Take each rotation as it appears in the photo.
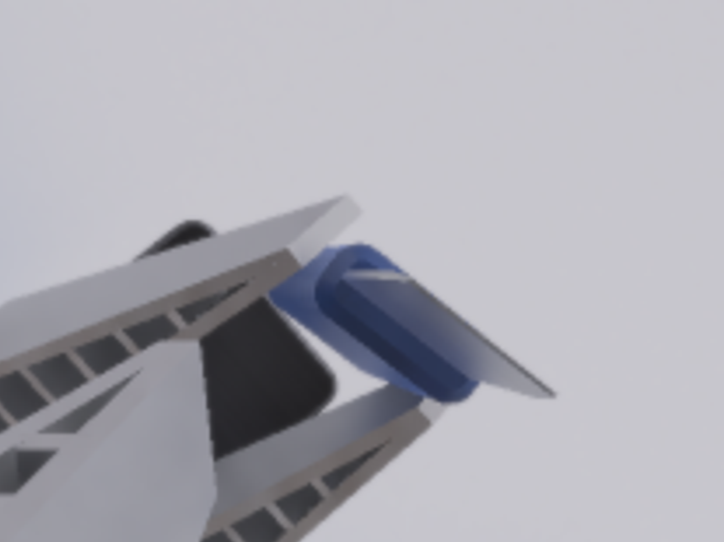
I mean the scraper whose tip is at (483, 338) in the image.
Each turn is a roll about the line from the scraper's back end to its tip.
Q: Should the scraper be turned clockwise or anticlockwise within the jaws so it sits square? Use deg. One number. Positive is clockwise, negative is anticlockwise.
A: 13
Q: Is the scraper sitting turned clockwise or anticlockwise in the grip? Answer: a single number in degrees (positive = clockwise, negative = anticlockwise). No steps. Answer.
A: -13
